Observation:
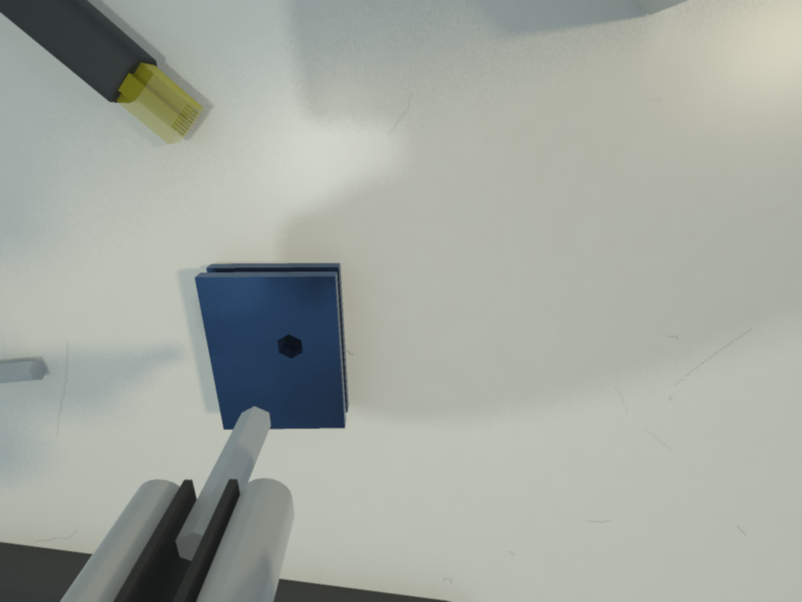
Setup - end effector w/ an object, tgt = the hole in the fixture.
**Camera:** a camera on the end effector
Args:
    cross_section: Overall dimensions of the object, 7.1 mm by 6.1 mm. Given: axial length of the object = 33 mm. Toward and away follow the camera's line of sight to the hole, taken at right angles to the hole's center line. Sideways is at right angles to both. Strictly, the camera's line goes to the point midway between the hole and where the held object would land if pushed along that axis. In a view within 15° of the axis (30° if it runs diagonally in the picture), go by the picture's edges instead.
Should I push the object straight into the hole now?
Yes. It's lined up and straight, so push it straight in.
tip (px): [256, 419]
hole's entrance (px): [290, 346]
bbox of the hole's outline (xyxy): [277, 334, 302, 357]
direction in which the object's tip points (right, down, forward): [-0.02, -0.38, 0.93]
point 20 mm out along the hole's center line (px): [273, 383]
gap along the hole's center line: 35 mm
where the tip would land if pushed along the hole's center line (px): [289, 346]
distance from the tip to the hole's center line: 0 mm
